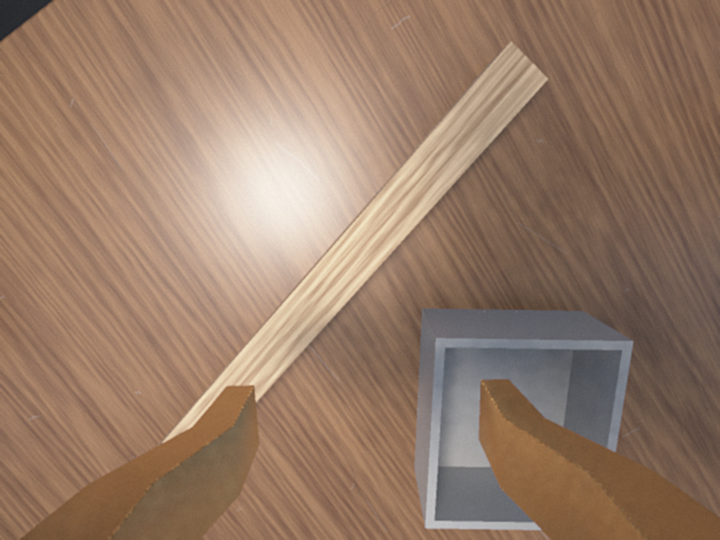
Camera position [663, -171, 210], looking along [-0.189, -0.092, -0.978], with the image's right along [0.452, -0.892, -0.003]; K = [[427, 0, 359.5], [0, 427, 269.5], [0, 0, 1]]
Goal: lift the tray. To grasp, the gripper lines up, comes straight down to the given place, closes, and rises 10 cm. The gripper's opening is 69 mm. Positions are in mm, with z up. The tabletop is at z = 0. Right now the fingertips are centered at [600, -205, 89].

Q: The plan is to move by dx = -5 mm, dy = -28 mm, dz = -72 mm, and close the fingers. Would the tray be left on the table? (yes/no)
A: no

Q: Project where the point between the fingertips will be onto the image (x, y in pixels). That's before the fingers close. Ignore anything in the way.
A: [412, 364]

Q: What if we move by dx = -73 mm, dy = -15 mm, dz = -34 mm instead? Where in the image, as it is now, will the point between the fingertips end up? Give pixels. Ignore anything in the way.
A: [319, 524]

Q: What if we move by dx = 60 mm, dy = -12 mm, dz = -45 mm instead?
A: [464, 239]

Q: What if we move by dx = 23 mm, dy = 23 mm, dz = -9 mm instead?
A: [336, 308]

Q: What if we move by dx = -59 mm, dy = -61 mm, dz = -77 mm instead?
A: [418, 471]

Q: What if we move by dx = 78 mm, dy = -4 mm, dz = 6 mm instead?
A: [518, 190]

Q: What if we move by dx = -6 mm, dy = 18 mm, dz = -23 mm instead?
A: [314, 370]

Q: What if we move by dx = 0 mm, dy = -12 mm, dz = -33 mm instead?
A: [394, 380]

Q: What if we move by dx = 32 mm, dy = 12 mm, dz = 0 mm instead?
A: [380, 308]
